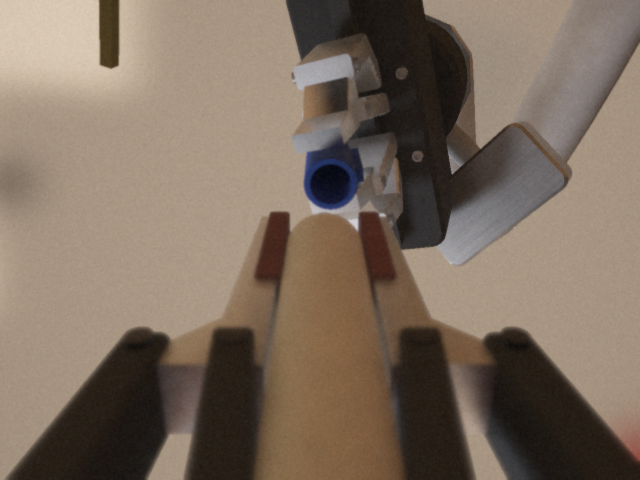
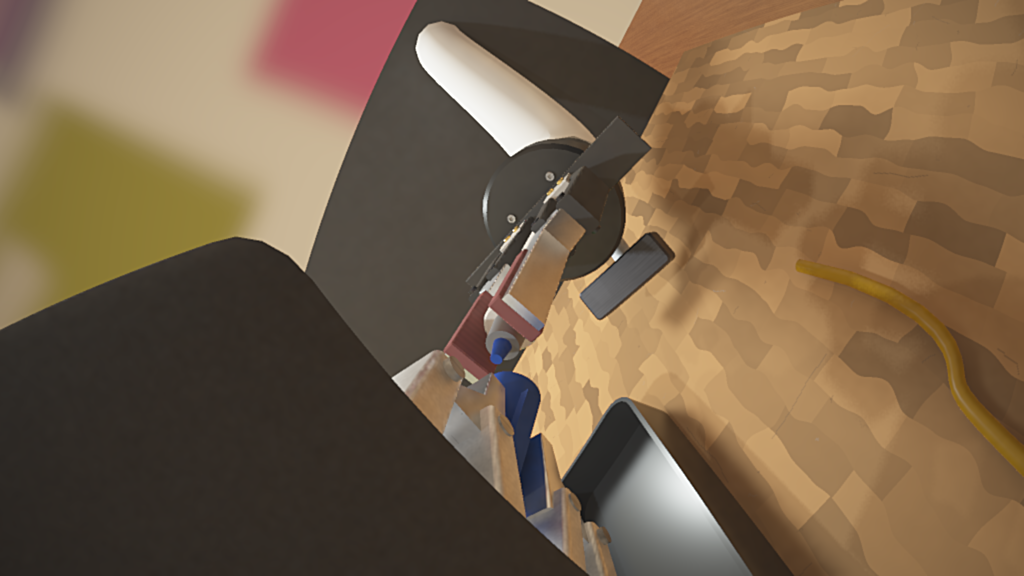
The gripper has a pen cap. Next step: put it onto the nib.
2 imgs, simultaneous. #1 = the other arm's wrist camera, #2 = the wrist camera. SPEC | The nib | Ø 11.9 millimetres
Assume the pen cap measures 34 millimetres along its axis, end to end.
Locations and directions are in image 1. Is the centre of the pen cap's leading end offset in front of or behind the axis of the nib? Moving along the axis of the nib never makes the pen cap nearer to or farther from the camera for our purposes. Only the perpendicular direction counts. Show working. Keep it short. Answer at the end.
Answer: Image 1: leading end at [330, 184], nib at [323, 221]
Image 2: leading end at [512, 393], nib at [496, 359]
Let g be the gap along the axis, d the offset away from image 1's camera, and s the offset to the right in image 1
s ≈ 2.3 mm
In image 1 it looks 10.8 mm out along the axis: 0.35 g - 0.93 d + 0.02 s = 10.8
In image 2 it looks 6.8 mm out along the axis: 0.63 g - 0.29 d - 0.72 s = 6.8
Solving: g = 9.8 mm, d = -7.9 mm
Final answer: In front
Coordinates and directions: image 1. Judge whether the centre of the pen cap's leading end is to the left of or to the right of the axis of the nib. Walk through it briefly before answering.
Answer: Leading end at [330, 184], nib at [323, 221]
Gap along the axis ≈ 9.9 mm
Pushed straight on, it lands at [331, 195]
Its miss has a component of 8.4 px to the right
Scale that way ≈ 3.6 px/mm
Offset = 8.4 / 3.6 = 2.3 mm
Final answer: Right
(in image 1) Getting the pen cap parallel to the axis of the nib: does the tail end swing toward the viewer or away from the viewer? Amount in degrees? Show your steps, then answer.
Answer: Leading end at [330, 184]
30 mm back along its center line: [329, 159]
If it were straight, that would be at [329, 159]
The difference has a component of 0.0 px toward the viewer
At about 2.85 px/mm, that's 0.0 / 2.85 = 0.0 mm
Its tail end leans asin(0.0 / 30) = 0° that way
Final answer: 0°
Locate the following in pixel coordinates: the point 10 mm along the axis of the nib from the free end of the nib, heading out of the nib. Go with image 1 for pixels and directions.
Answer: [323, 209]
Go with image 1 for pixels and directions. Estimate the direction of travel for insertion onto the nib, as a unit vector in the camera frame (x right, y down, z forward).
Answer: [0.00, 0.39, -0.92]
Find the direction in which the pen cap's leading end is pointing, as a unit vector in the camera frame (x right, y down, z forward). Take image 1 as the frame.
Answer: [0.00, 0.39, -0.92]
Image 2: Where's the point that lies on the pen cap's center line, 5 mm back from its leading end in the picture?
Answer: [508, 405]
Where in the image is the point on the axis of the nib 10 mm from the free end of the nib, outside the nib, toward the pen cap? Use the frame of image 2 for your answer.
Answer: [486, 380]
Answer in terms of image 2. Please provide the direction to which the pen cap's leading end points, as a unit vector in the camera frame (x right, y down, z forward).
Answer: [0.25, -0.43, 0.87]
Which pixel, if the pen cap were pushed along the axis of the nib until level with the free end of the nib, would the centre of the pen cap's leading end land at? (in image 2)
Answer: [520, 372]
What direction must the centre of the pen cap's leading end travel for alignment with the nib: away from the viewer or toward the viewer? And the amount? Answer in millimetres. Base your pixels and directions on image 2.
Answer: Toward, 1.1 mm
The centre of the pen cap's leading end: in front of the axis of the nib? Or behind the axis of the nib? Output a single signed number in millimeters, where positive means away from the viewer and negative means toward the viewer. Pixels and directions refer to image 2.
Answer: 1.1
